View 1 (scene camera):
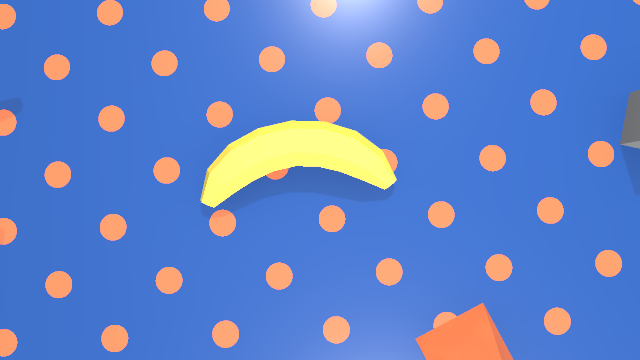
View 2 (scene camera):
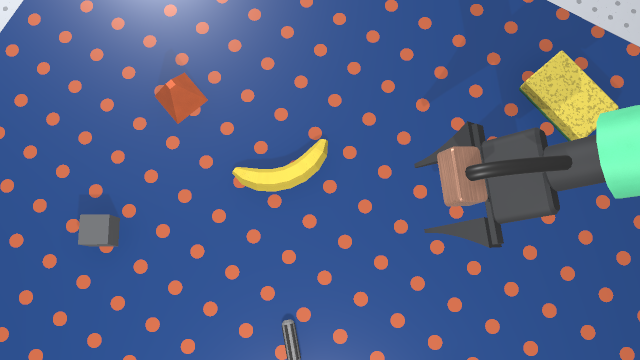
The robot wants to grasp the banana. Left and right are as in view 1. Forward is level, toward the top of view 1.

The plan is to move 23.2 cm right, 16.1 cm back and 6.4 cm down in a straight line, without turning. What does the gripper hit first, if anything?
Nothing
